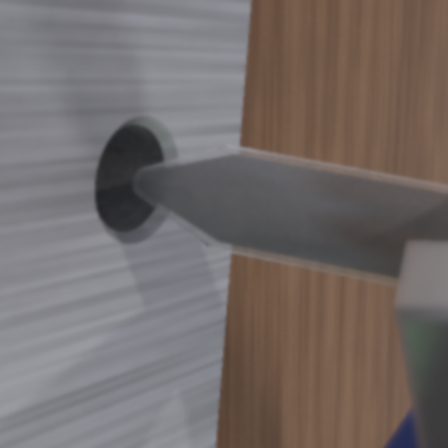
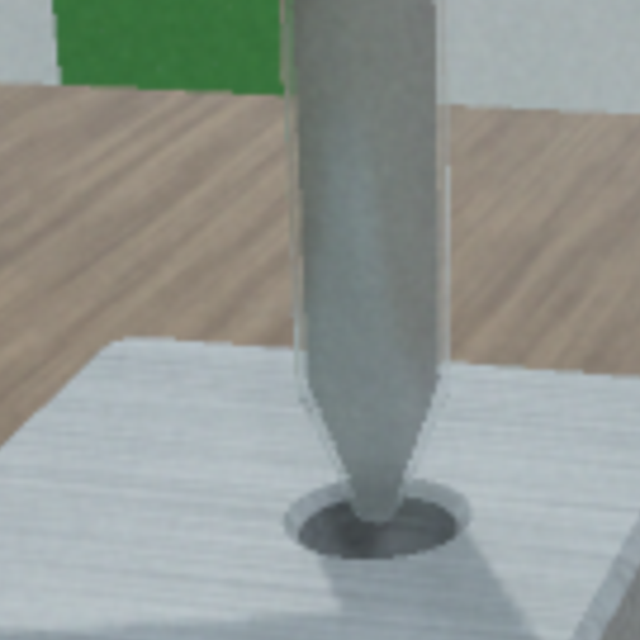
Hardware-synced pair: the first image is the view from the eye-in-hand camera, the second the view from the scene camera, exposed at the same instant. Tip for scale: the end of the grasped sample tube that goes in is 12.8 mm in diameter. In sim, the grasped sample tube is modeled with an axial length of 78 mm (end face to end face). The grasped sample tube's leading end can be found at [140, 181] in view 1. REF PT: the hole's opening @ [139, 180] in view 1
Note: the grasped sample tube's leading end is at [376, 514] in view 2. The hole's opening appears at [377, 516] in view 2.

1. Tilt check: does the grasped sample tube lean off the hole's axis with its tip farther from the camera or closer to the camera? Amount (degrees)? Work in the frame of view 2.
0°
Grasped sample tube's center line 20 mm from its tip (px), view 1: [287, 210]
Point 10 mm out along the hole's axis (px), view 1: [209, 196]
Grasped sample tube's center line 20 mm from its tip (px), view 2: [371, 290]
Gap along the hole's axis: 0.2 mm
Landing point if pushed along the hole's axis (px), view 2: [377, 516]
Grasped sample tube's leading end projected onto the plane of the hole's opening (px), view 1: [138, 181]
